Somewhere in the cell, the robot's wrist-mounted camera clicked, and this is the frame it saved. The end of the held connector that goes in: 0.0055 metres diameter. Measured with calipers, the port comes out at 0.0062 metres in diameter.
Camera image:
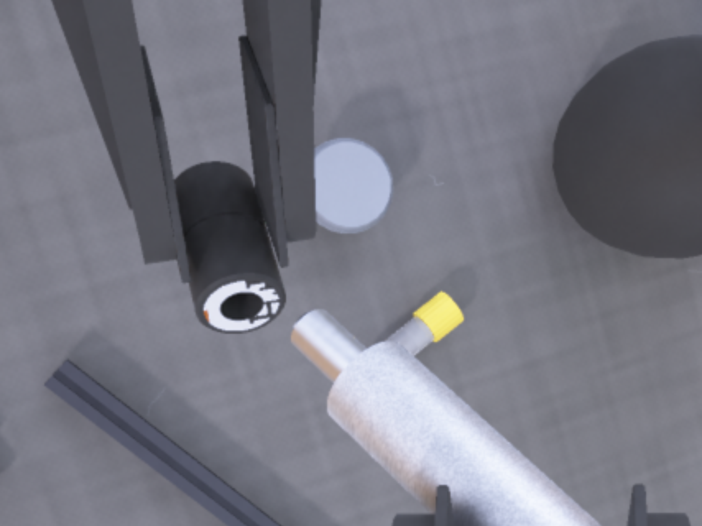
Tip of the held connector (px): x=305, y=324
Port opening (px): x=241, y=306
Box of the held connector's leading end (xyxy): [292, 310, 318, 337]
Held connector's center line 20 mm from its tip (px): x=419, y=430
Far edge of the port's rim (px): x=246, y=319
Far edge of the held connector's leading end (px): x=307, y=333
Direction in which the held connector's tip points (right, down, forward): [-0.71, -0.60, 0.37]
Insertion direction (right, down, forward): [-0.34, -0.77, 0.54]
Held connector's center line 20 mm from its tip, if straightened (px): x=347, y=463
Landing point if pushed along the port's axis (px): x=265, y=191
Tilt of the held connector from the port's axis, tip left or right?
Left
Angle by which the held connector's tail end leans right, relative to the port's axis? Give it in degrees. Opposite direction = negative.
25
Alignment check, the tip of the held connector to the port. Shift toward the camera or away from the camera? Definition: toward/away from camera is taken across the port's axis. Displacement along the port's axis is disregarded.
Away
